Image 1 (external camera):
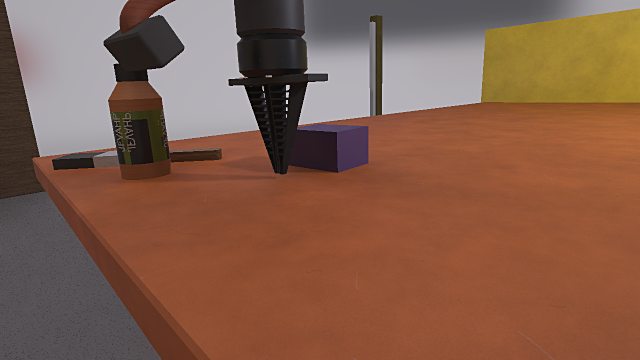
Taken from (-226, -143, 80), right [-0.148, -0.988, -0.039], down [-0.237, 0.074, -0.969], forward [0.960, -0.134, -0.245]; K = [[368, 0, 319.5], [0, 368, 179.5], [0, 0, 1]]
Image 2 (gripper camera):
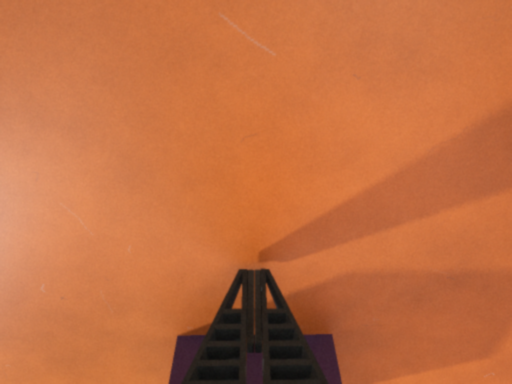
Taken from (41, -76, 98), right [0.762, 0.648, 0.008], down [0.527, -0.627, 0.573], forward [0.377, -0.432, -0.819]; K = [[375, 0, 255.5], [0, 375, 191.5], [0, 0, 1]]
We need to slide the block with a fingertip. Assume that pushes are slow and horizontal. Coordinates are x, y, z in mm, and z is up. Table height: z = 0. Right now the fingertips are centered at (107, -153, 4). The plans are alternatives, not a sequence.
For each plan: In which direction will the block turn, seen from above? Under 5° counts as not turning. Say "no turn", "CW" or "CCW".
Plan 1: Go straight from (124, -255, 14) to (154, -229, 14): CCW
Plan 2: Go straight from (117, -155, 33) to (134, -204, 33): CCW
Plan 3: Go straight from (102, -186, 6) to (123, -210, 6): CCW
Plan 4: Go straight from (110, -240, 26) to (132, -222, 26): no turn
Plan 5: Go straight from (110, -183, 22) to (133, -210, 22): CCW
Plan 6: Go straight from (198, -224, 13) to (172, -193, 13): CCW
